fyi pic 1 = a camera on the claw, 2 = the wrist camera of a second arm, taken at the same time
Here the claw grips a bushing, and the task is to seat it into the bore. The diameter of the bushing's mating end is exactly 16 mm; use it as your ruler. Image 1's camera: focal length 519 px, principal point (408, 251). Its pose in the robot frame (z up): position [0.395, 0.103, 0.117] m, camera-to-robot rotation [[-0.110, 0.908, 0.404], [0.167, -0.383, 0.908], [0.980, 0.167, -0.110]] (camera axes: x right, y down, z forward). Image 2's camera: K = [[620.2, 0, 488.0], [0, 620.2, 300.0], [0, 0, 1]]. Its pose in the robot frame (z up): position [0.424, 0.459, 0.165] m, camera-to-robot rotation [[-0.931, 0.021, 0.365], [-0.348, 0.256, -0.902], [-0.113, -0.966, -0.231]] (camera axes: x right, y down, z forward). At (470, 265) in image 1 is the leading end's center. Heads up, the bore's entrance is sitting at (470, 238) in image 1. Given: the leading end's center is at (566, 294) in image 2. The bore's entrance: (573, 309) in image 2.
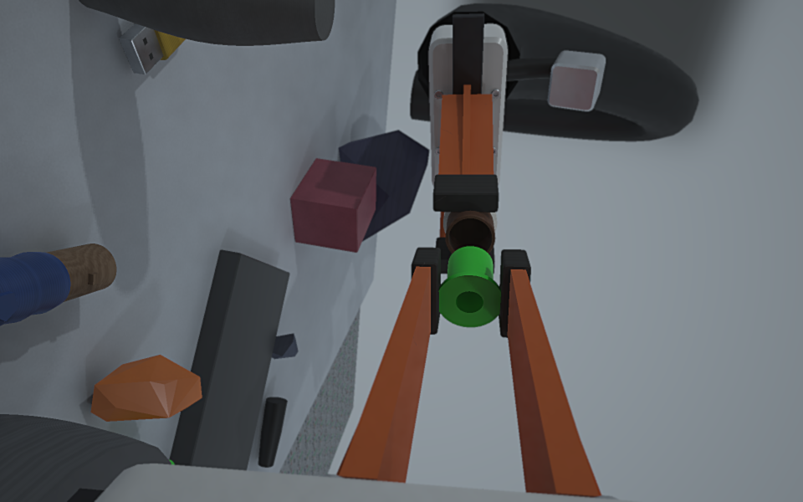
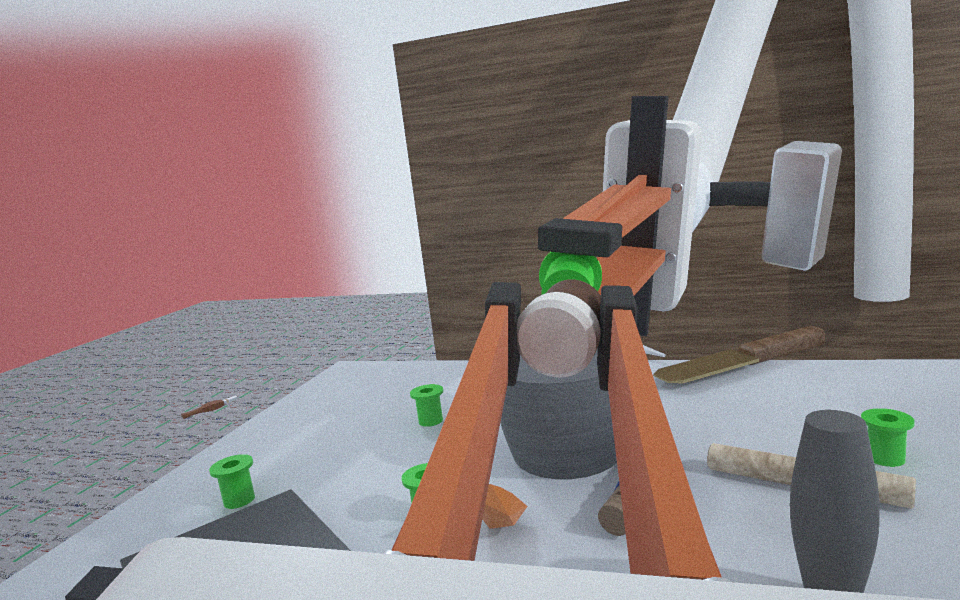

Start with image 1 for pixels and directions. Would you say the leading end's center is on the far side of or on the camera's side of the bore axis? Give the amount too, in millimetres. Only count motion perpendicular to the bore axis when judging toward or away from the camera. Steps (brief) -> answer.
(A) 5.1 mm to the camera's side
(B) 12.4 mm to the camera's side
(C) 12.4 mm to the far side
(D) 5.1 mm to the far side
Image 1: leading end at (470, 265), bore at (470, 238)
Image 2: leading end at (566, 294), bore at (573, 309)
Let g be the gap along the axis, d the offset away from image 1's camera, and s the offset to the right in image 1
s ≈ -0.1 mm
In image 1 it looks 9.5 mm out along the axis: 0.37 g + 0.93 d = 9.5
In image 2 it looks 3.0 mm out along the axis: 0.4 g - 0.41 d + 0.82 s = 3.0
Solving: g = 12.9 mm, d = 5.1 mm
So: D

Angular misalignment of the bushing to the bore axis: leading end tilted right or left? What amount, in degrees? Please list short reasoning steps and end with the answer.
Leading end at (470, 265)
20 mm back along its center line: (469, 299)
If it were straight, that would be at (470, 290)
The difference has a component of 1.3 px left
At about 3.09 px/mm, that's 1.3 / 3.09 = 0.4 mm
Its rear end leans asin(0.4 / 20) = 1° that way, so its leading end points right
So: right, 1°

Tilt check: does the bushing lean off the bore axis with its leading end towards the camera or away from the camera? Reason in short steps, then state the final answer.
Leading end at (470, 265)
20 mm back along its center line: (469, 299)
If it were straight, that would be at (470, 290)
The difference has a component of 9.1 px away from the camera
At about 2.72 px/mm, that's 9.1 / 2.72 = 3.3 mm
Its rear end leans asin(3.3 / 20) = 9° that way, so its leading end points towards the camera
So: towards
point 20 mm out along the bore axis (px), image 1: (470, 260)
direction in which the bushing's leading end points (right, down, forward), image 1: [0.11, -0.54, 0.83]
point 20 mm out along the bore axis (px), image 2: (587, 289)
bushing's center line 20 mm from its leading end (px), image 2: (570, 276)
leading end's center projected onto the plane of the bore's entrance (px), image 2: (556, 307)
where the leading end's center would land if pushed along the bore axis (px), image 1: (470, 251)
